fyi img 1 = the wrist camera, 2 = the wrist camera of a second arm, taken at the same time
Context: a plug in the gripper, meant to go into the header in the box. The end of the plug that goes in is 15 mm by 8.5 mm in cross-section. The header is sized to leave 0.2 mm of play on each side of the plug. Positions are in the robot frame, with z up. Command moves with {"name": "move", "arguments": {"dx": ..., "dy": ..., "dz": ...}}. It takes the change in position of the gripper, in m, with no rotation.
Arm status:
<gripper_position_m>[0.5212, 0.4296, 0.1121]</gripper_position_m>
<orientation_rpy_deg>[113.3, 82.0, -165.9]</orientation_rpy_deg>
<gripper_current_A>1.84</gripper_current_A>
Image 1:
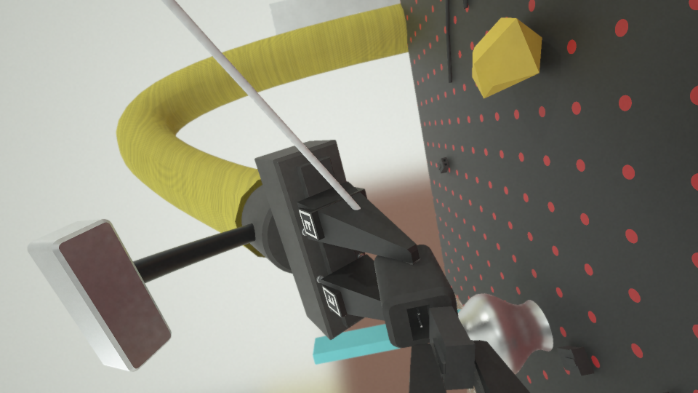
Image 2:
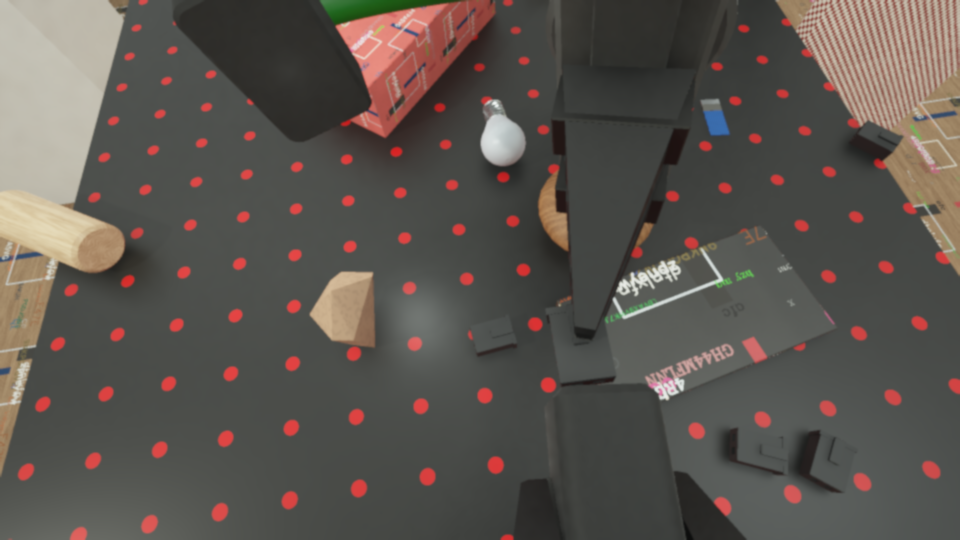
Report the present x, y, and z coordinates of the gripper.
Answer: [0.5212, 0.4296, 0.1121]
